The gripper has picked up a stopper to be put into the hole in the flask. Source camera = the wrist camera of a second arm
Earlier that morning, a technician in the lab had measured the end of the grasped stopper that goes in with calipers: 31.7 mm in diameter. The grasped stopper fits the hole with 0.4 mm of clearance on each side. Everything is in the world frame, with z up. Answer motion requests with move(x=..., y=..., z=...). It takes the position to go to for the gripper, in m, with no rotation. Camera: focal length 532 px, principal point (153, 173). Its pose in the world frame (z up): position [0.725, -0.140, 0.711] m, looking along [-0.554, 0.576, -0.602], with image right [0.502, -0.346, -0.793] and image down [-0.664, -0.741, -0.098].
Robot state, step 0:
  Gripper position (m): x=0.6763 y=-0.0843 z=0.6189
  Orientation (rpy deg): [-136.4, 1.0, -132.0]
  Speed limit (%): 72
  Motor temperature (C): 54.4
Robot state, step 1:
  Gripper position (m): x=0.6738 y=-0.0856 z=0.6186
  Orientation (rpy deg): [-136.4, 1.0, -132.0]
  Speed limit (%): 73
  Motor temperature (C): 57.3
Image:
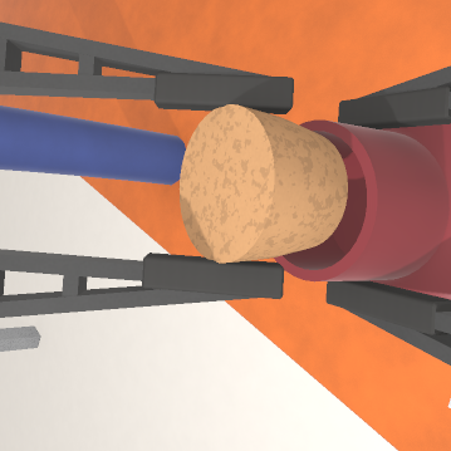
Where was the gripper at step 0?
x=0.6763 y=-0.0843 z=0.6189
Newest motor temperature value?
57.3 C
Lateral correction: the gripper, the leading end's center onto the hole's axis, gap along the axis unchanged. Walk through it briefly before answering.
Now at x=0.6738 y=-0.0856 z=0.6186
Move by x=-0.0013 y=-0.0016 z=0.0000
x: 0.6738 - 0.0013 = 0.6725
y: -0.0856 - 0.0016 = -0.0872
z: 0.6186 + 0.0000 = 0.6186
=> move(x=0.6725, y=-0.0872, z=0.6186)
